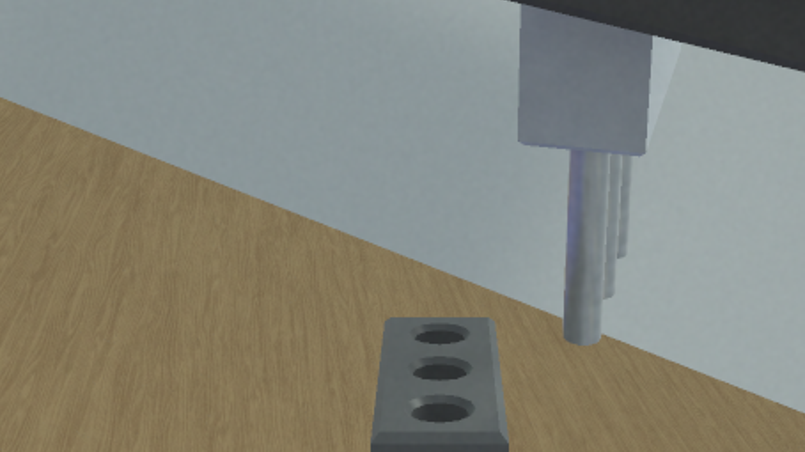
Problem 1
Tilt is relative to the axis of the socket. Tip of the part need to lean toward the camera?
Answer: Yes

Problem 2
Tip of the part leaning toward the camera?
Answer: No

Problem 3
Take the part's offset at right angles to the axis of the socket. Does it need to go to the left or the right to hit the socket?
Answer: left

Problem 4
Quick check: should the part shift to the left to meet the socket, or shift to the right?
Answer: It should shift to the left.

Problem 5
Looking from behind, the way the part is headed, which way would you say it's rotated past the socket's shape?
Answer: Clockwise.

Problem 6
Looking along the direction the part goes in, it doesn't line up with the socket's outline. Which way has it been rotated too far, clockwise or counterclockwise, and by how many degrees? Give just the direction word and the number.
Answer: clockwise 14.9

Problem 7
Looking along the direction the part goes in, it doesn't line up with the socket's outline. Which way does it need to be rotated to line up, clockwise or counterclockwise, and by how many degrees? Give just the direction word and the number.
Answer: counterclockwise 14.9

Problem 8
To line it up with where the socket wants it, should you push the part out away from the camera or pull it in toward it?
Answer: Pull in
